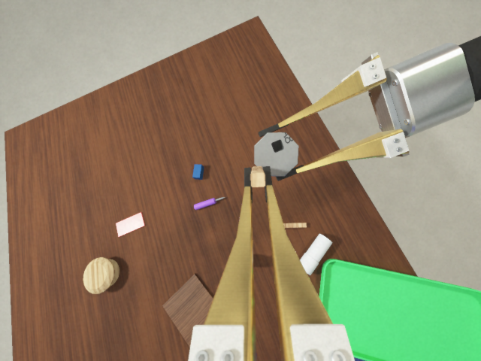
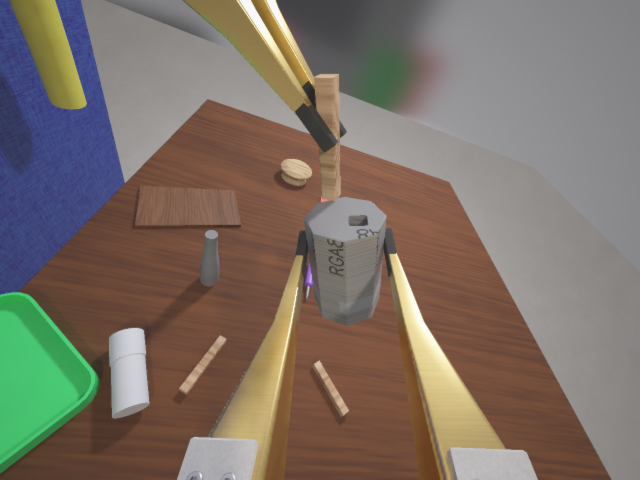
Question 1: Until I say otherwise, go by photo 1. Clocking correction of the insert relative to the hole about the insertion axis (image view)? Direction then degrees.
CCW 19 deg
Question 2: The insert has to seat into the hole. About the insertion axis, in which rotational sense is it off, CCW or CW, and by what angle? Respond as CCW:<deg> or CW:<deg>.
CW:19
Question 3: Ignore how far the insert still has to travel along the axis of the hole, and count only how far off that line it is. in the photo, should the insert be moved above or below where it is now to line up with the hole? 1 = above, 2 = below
1
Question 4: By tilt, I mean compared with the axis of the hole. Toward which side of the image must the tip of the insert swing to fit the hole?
Right
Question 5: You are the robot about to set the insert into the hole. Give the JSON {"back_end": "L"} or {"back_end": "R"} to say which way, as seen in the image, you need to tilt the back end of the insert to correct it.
{"back_end": "L"}
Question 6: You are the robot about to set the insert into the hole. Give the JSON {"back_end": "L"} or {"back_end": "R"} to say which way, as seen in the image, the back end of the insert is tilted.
{"back_end": "R"}
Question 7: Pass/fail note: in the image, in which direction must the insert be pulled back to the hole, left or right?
Right
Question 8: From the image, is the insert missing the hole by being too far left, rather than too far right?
Yes
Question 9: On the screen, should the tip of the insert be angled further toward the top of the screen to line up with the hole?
Yes
